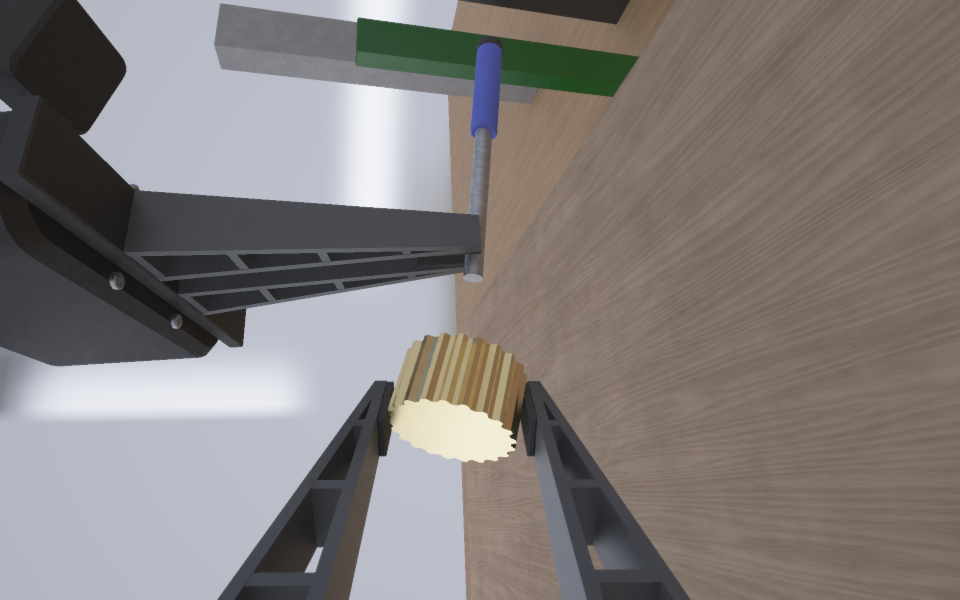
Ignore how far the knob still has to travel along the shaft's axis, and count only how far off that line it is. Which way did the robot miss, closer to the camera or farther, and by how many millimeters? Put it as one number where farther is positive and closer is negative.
-3.6 mm
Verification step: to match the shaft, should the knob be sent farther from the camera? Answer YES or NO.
YES
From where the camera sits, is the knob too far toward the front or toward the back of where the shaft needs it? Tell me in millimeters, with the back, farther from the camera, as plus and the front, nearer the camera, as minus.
-3.6 mm
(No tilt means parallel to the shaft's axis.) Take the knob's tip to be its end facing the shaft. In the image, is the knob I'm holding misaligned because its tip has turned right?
Yes
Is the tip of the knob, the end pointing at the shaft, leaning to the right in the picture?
Yes
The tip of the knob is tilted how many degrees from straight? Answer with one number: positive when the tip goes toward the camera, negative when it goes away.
-15°
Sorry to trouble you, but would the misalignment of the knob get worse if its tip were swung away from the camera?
Yes
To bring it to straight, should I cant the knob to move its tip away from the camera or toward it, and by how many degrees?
Tip toward the camera, 15°
